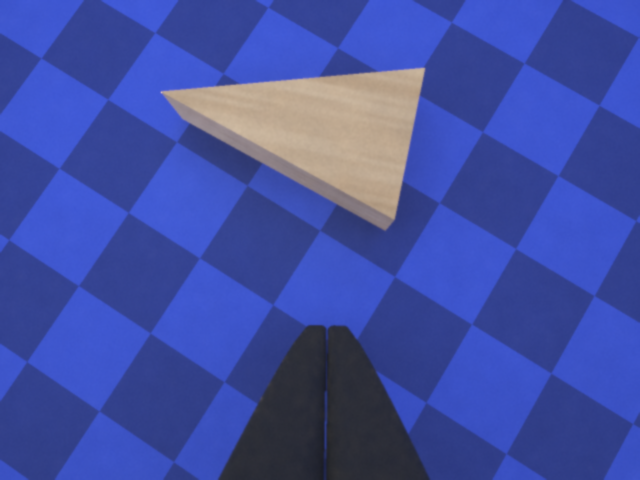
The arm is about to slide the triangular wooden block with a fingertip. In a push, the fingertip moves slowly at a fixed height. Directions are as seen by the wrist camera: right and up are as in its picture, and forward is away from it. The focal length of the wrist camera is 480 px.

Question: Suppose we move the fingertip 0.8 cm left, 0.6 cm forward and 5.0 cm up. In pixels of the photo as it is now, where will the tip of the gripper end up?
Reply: [292, 125]

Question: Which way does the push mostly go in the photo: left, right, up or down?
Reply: up

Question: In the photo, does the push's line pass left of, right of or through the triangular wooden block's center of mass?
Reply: Left of it

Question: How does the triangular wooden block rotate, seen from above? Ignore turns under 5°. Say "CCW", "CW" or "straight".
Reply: CW
